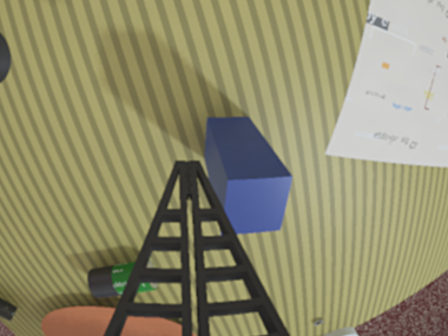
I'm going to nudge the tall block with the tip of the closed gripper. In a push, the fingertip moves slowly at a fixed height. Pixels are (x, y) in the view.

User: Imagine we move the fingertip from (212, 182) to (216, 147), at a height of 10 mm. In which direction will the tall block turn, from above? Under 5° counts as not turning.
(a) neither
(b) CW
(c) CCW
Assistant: b
